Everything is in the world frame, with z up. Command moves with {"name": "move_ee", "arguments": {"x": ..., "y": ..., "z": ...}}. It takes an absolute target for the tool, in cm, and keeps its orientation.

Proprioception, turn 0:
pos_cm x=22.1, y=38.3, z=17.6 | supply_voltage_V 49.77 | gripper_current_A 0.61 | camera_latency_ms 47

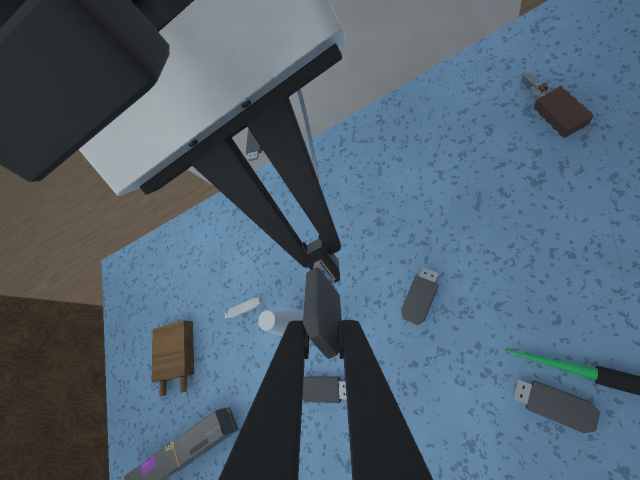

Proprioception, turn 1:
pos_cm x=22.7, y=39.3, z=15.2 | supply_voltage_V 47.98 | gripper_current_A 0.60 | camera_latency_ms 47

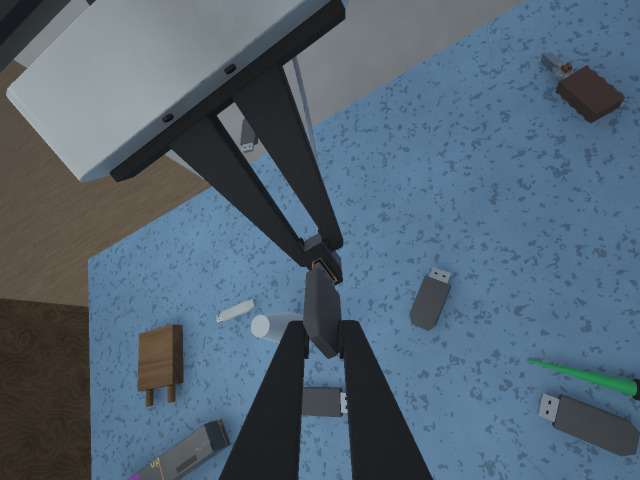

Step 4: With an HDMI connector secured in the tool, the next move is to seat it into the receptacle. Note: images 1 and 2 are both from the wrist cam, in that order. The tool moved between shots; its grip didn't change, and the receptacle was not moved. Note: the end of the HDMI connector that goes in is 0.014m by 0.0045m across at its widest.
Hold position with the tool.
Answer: {"name": "move_ee", "arguments": {"x": 22.7, "y": 39.3, "z": 15.2}}
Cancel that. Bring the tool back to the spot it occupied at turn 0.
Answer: {"name": "move_ee", "arguments": {"x": 22.1, "y": 38.3, "z": 17.6}}
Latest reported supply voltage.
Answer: 47.98 V
